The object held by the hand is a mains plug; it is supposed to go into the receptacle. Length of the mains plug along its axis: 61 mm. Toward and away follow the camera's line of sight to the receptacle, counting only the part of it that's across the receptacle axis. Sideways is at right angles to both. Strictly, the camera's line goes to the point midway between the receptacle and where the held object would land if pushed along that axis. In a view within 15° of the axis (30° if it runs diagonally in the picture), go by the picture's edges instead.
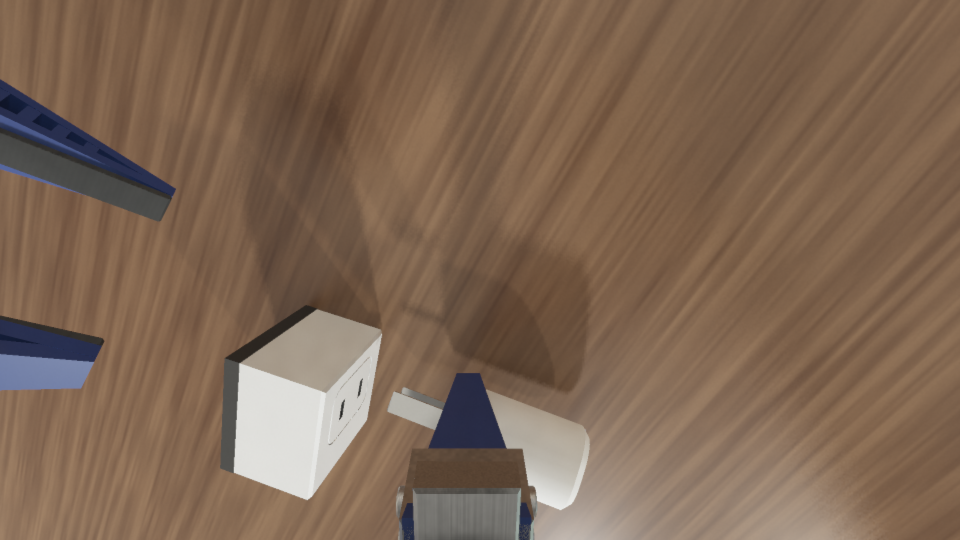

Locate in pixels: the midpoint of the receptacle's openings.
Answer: [351, 398]

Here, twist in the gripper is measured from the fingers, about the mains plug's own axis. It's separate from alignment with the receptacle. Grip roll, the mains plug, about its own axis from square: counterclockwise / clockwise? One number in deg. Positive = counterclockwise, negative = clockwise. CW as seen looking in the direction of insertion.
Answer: -27

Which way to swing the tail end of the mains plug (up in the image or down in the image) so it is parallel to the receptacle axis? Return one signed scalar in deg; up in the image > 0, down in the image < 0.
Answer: 2

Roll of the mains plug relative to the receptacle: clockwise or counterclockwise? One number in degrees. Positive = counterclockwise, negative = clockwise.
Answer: -27

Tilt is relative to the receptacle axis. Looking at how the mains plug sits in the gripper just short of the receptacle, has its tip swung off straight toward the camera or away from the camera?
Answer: Its tip has swung 2° toward the camera.

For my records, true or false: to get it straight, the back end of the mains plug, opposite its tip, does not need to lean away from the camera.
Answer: True

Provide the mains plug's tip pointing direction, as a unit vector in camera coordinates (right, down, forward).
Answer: [-0.94, -0.33, 0.10]

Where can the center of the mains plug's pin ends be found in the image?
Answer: [395, 398]

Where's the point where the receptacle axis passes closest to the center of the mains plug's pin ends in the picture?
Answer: [392, 412]

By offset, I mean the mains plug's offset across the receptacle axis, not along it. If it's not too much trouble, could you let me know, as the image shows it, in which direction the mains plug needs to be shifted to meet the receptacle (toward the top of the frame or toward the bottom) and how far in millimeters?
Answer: Toward the bottom of the frame, 4.5 mm

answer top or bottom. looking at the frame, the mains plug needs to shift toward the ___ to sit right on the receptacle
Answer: bottom

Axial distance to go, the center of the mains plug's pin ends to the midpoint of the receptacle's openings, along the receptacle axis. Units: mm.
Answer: 14.5 mm

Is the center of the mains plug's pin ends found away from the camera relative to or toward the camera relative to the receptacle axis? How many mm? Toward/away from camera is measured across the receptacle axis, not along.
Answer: 3.0 mm toward

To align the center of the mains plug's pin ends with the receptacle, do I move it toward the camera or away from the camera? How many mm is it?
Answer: 3.0 mm away

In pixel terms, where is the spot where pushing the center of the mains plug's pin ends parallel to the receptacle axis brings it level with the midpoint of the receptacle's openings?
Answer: [354, 384]

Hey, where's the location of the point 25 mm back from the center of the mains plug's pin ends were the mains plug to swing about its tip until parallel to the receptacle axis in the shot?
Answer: [469, 422]
